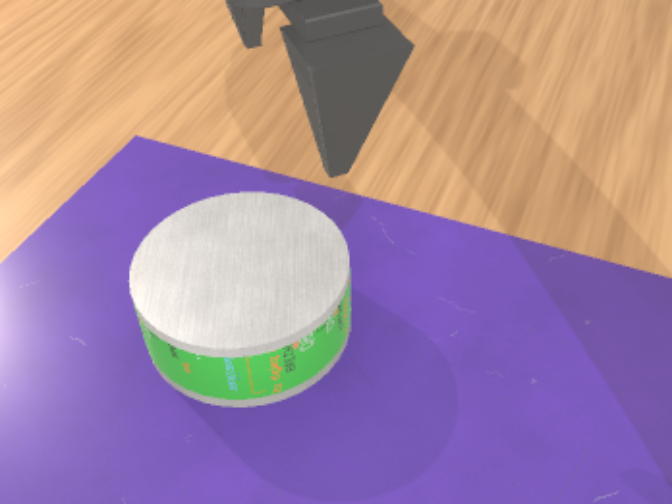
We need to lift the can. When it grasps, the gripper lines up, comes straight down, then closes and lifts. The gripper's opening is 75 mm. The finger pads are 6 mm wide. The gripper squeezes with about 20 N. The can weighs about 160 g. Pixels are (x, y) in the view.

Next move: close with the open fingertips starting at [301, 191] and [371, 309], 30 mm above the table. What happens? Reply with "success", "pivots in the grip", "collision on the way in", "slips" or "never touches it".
slips
